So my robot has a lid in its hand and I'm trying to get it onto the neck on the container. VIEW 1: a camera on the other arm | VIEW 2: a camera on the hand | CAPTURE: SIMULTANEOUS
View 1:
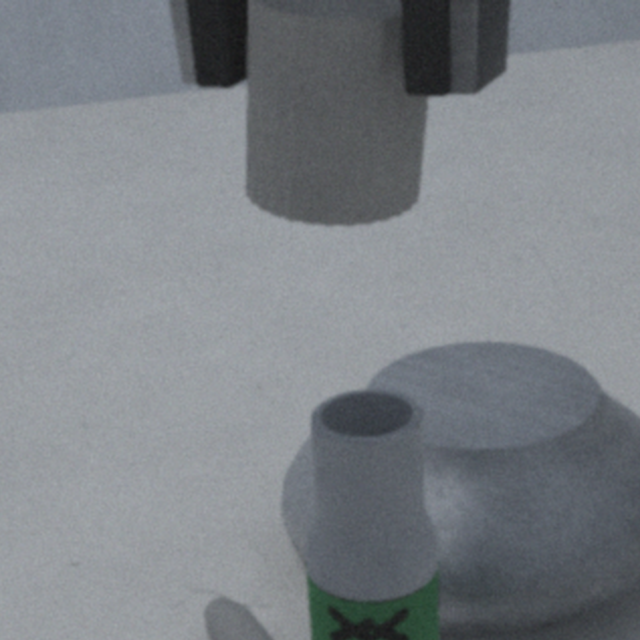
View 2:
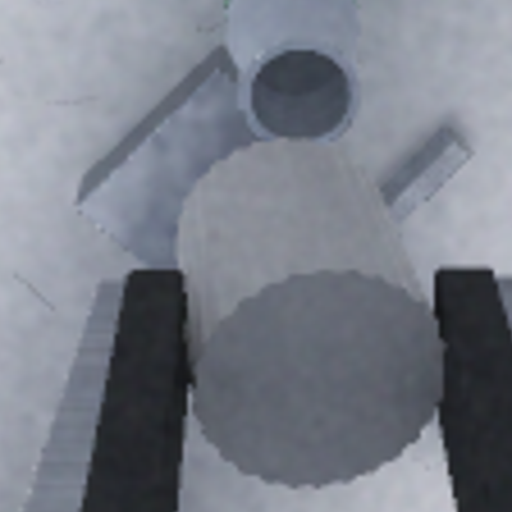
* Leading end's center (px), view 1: (332, 191)
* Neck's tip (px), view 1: (366, 414)
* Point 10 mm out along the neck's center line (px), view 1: (364, 354)
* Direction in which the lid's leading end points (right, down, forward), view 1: [0.00, 0.79, 0.61]
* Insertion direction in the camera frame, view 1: [0.09, 0.81, 0.57]
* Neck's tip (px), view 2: (300, 95)
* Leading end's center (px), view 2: (282, 233)
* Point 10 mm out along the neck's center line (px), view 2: (304, 128)
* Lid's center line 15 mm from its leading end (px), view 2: (303, 312)
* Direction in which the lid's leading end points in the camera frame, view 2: [-0.13, -0.31, 0.94]
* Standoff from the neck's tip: 34.5 mm
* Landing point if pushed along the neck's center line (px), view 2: (273, 100)
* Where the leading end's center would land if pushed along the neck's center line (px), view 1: (342, 411)
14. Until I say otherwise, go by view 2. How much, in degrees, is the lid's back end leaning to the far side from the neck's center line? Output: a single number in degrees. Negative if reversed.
0
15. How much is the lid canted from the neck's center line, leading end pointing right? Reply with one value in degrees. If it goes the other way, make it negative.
-6
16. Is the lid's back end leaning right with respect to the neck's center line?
Yes
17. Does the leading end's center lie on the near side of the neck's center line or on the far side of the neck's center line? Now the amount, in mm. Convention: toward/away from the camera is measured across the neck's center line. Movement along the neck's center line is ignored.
0.3 mm to the far side
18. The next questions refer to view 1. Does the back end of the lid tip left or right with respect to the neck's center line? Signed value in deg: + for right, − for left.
+6
